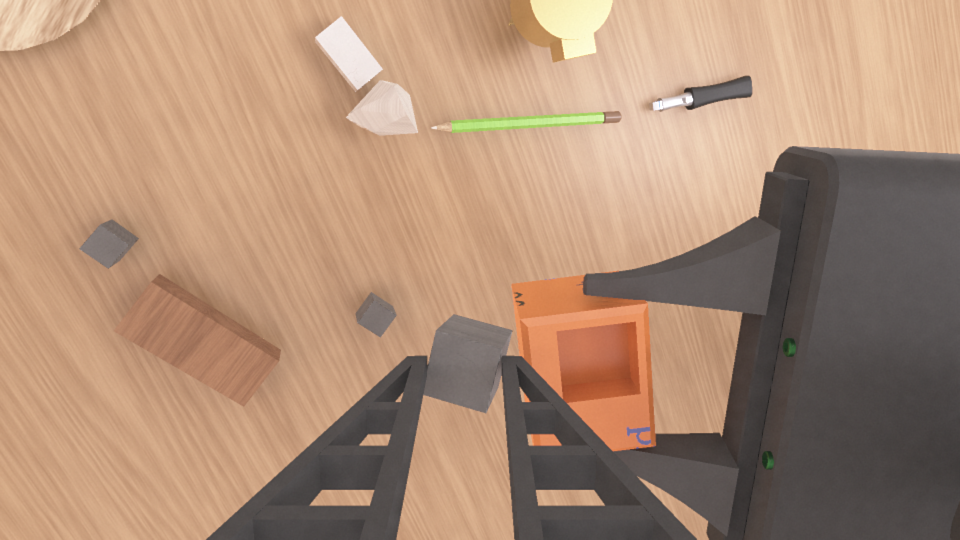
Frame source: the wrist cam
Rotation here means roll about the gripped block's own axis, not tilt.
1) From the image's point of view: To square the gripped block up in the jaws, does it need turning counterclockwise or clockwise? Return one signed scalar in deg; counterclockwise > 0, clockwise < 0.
13.4
